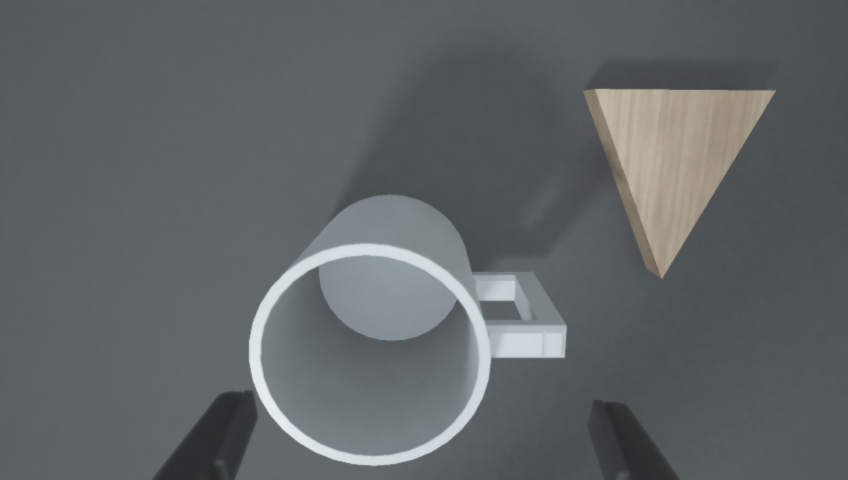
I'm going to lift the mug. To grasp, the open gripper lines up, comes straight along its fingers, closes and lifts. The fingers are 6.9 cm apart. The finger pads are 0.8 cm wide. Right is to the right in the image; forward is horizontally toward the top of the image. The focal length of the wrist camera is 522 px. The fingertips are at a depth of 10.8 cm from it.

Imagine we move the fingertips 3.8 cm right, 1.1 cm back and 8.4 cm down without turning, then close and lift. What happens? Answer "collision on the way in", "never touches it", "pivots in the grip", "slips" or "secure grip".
secure grip
